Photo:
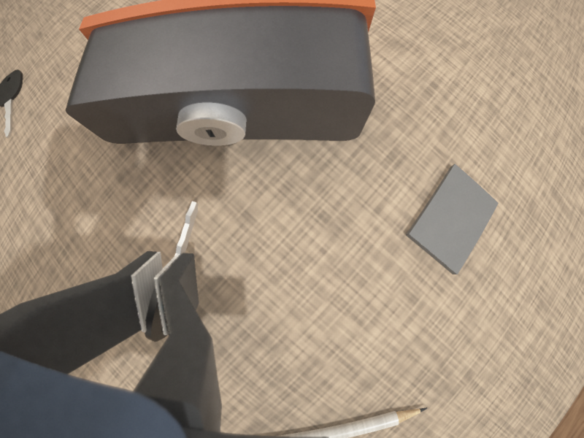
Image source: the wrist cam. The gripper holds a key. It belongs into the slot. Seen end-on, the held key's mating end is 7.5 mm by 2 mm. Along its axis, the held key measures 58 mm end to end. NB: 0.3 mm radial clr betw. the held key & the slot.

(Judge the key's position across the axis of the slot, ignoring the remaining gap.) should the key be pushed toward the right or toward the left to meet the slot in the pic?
toward the right
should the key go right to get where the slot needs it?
yes
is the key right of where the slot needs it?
no
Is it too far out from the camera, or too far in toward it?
Too far out from the camera, 6.1 mm.
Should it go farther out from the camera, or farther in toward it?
Farther in toward the camera, 6.1 mm.
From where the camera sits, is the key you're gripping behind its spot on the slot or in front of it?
Behind
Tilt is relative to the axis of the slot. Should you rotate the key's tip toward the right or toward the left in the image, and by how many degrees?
Toward the left, 13.9°
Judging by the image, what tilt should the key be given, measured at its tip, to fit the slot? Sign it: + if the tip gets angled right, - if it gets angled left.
-13.9°
